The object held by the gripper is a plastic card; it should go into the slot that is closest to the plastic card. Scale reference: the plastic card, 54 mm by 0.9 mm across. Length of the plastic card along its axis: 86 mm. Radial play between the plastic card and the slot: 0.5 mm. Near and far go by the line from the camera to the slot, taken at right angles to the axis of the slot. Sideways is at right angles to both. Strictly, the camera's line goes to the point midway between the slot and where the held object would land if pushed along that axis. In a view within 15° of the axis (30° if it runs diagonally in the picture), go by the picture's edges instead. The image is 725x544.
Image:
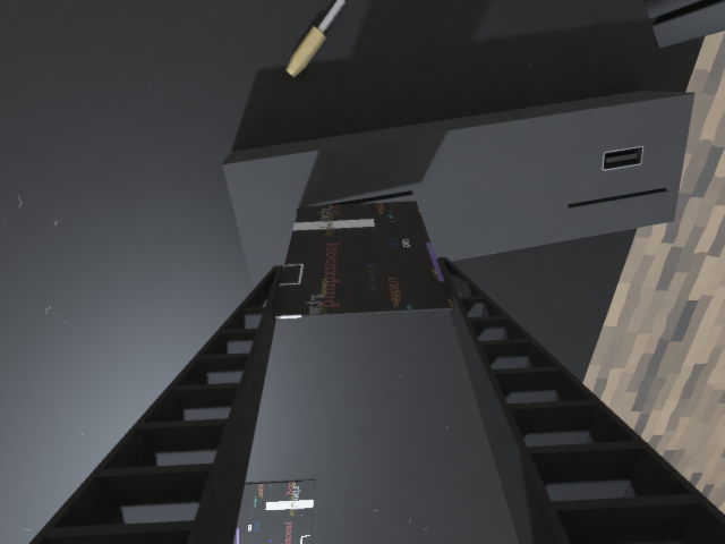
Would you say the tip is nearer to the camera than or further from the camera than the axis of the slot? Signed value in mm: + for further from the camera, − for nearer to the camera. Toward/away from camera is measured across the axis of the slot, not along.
0

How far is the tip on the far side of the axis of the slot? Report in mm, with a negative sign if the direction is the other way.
0

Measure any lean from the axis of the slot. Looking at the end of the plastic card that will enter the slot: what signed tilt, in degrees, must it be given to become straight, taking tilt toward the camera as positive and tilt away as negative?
-3°

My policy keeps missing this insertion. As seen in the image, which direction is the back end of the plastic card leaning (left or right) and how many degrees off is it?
Left, 10 degrees

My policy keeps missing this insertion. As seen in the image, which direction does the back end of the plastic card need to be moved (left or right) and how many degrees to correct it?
Right, 10 degrees

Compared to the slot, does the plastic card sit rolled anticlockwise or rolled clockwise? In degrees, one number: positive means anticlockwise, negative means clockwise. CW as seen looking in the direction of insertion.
-4

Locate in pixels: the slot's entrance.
[355, 201]

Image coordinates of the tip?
[357, 204]

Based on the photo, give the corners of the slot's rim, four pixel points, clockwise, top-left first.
[297, 209], [412, 190], [412, 194], [298, 213]

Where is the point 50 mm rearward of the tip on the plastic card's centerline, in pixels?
[359, 255]

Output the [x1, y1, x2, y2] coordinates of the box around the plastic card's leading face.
[301, 200, 412, 208]

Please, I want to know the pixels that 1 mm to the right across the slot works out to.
2.1

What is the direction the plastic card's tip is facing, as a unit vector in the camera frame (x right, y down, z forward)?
[-0.03, -0.50, 0.86]

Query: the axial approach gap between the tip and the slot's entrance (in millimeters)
4 mm

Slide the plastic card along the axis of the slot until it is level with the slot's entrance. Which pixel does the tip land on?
[356, 202]

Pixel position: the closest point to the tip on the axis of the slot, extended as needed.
[357, 203]

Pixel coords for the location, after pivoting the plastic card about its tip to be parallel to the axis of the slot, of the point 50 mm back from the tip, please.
[377, 239]
